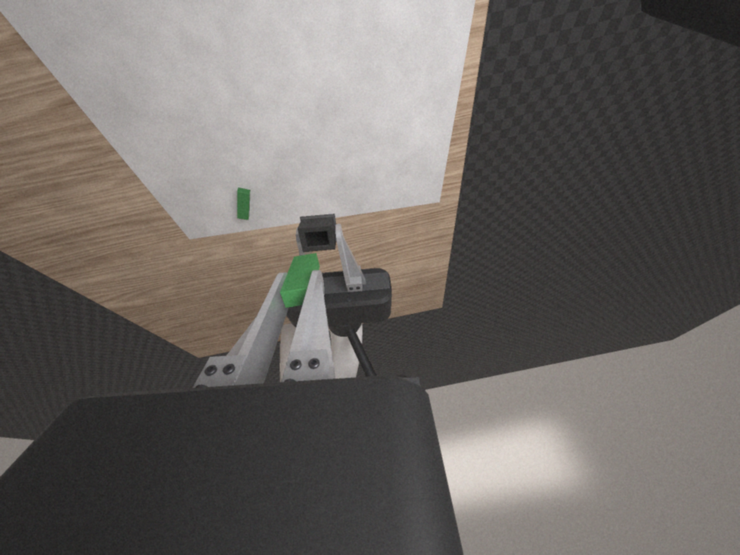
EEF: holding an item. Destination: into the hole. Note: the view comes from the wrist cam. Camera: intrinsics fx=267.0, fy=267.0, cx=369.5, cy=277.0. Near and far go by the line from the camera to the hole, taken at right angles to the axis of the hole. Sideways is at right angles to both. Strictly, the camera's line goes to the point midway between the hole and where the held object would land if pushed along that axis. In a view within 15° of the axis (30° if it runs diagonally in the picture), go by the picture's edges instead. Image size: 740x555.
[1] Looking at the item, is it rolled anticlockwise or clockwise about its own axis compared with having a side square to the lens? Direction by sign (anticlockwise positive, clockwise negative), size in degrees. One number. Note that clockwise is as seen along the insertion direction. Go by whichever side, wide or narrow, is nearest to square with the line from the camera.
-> 28
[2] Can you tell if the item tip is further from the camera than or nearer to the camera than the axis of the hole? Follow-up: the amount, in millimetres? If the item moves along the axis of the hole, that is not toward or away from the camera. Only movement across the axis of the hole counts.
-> further, 10 mm
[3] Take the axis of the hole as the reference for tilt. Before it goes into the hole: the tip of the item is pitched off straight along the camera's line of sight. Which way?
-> Away from the lens
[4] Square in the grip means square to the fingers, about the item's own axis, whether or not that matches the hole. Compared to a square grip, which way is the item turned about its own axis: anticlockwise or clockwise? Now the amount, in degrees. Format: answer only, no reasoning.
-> anticlockwise, 4 deg
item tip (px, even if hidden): [307, 261]
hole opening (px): [316, 239]
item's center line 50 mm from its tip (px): [298, 293]
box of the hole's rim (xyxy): [304, 231, 328, 247]
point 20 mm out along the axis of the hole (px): [313, 249]
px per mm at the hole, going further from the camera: 1.0
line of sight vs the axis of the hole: 26 deg
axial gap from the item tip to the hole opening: 24 mm
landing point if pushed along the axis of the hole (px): [311, 247]
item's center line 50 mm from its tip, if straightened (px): [295, 298]
